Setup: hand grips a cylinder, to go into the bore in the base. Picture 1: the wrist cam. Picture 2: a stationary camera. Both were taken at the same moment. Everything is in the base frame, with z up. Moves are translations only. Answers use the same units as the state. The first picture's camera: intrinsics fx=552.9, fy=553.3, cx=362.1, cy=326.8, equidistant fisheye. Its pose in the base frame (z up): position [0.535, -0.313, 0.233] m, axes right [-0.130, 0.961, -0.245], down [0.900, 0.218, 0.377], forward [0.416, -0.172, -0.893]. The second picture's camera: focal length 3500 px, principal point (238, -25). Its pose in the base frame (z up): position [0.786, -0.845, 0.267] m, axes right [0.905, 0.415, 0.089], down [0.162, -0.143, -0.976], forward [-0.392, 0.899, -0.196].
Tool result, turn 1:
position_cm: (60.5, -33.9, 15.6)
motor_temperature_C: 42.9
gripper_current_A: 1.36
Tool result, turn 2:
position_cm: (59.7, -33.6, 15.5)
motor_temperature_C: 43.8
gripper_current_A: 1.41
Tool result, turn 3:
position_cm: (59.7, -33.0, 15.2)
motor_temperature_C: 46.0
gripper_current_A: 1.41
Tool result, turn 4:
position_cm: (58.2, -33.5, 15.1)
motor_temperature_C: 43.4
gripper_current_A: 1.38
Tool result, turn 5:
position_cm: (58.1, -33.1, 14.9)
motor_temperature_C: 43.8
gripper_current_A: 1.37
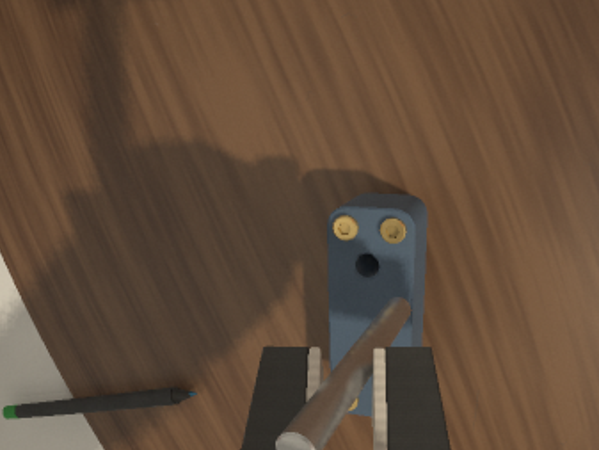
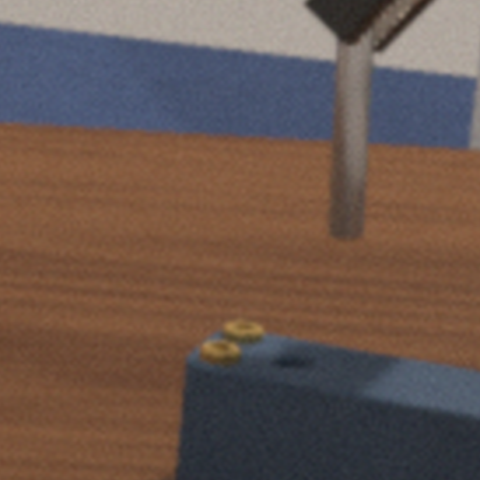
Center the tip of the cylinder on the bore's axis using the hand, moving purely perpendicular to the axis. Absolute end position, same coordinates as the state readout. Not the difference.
(57.9, -34.4, 14.9)
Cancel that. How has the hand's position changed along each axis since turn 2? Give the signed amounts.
(-1.6, 0.5, -0.6)
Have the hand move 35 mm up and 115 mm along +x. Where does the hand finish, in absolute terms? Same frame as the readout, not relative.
(69.6, -33.1, 18.4)
